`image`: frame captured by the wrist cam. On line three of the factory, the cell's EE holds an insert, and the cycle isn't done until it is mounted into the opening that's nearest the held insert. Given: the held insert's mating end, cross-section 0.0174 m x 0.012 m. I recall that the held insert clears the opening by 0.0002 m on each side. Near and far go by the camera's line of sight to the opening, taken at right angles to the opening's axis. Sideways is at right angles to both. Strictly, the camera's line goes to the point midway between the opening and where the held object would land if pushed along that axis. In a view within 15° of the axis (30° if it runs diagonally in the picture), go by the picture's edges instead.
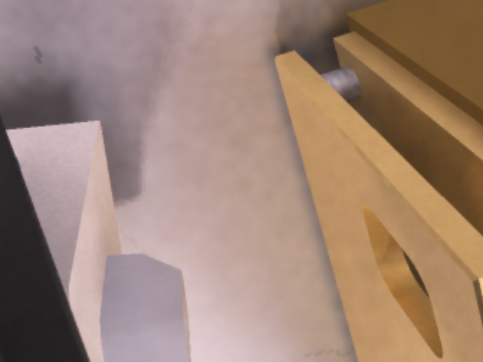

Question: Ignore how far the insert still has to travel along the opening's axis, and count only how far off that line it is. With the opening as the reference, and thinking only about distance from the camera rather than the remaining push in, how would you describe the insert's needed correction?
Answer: Closer to the camera
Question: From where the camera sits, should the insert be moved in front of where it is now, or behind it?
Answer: in front
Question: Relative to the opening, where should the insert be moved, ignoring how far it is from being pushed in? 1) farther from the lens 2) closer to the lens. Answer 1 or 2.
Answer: 2
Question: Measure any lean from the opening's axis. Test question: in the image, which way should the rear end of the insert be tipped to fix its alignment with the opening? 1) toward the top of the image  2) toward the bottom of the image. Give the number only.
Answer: 2
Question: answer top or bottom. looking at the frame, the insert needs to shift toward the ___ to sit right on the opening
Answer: bottom
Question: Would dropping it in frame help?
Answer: Yes
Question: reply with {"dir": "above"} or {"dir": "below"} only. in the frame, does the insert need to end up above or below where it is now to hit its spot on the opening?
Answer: {"dir": "below"}
